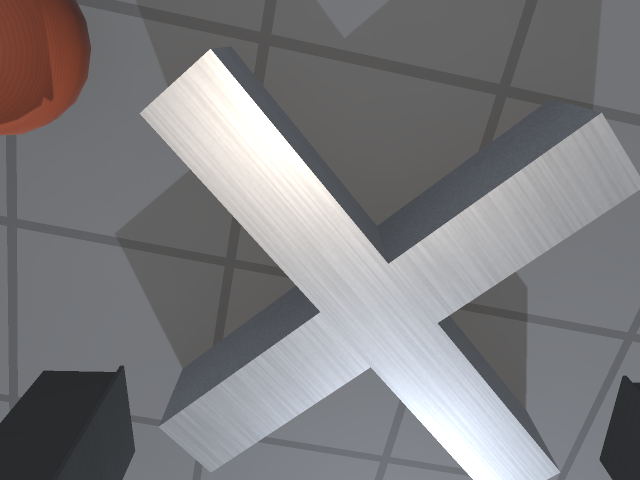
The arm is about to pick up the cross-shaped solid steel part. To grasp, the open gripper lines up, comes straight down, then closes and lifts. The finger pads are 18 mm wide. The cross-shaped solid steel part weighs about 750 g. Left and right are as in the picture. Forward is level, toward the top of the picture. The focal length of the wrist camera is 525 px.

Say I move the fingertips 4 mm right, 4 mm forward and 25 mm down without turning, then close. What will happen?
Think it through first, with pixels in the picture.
Open fingertips: [188, 315] and [571, 323]
Their height above the table: 27 mm
Way in: clear.
Between the pads: nothing. They close 3 mm short of it.
Answer: The fingers miss it, and close on air.
